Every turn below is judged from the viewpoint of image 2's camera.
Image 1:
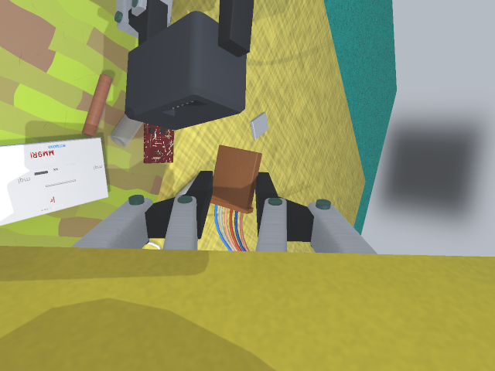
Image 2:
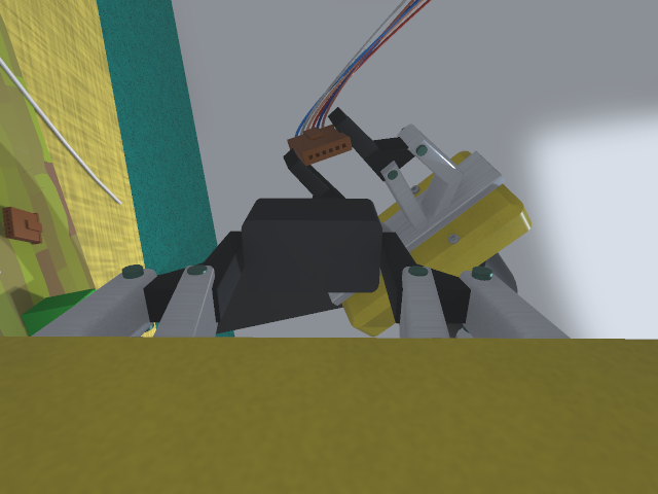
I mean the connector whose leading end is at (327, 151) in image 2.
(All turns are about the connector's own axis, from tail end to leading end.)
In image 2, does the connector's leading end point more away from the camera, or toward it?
Toward

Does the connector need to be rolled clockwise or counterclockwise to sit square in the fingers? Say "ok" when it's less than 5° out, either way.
Counterclockwise

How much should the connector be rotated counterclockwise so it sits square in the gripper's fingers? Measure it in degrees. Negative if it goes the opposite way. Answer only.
26.0
